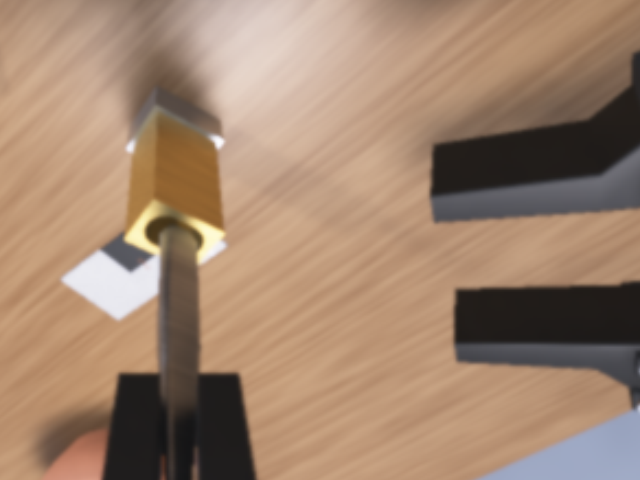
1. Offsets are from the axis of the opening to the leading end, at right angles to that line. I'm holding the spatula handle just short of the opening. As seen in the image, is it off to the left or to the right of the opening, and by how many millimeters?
To the right, 1.2 mm
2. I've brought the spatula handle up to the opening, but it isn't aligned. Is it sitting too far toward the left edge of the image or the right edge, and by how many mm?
The right edge, 1.2 mm
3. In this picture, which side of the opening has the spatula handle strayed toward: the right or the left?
It has strayed toward the right.
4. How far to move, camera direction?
2.1 mm away from the camera.
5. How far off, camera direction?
2.1 mm too close to the camera.
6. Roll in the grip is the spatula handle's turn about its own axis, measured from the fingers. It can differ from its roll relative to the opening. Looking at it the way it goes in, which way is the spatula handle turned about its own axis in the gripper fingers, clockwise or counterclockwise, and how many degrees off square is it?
31.4° clockwise
